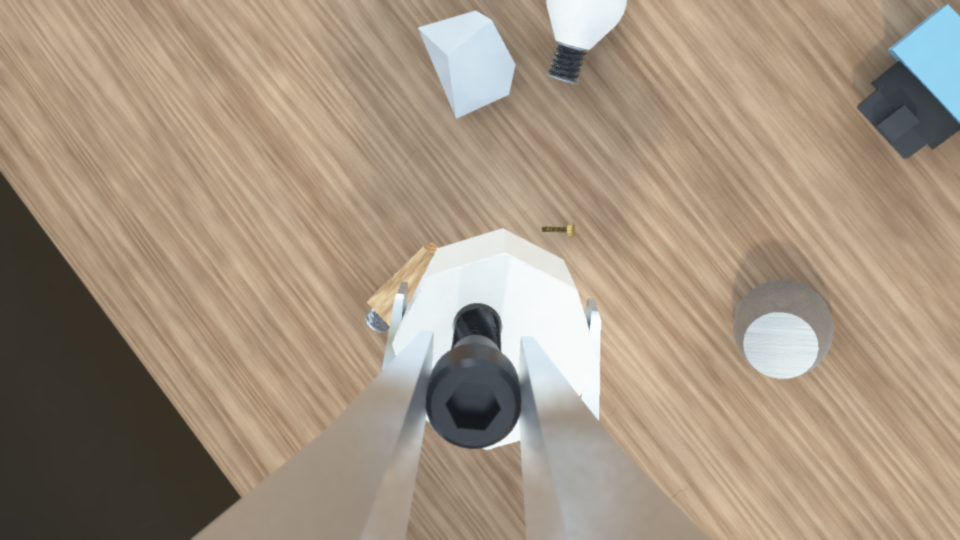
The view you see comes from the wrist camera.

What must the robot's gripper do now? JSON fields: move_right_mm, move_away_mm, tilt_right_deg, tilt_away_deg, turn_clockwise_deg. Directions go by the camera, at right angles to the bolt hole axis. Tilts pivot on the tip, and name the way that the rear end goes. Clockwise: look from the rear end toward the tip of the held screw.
{"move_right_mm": 0.0, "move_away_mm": 0.1, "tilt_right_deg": 0, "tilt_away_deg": 0, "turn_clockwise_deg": 0}
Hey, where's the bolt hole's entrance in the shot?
[477, 326]
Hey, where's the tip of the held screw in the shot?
[477, 329]
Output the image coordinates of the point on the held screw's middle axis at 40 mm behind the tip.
[473, 399]
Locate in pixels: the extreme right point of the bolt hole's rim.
[502, 328]
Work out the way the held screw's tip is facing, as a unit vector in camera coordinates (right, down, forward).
[0.02, -0.21, 0.98]
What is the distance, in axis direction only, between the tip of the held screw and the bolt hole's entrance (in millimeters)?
2 mm
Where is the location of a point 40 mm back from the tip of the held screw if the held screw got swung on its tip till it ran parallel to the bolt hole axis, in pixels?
[473, 399]
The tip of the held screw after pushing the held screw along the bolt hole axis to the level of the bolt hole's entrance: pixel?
[477, 326]
